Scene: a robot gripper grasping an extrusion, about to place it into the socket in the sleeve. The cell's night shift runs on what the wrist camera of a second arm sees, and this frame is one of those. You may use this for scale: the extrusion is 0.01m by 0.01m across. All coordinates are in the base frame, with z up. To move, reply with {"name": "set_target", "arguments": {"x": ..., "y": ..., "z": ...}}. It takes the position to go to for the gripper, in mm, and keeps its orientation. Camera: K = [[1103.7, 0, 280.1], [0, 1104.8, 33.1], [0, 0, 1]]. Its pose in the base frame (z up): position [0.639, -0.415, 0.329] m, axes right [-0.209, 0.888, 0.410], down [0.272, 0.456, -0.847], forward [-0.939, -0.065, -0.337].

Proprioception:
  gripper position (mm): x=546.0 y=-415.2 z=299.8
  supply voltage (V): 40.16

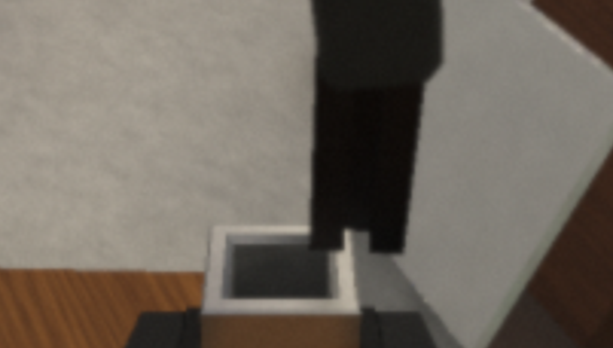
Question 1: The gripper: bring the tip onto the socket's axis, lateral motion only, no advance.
{"name": "set_target", "arguments": {"x": 546.9, "y": -422.7, "z": 296.4}}

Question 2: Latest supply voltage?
40.16 V
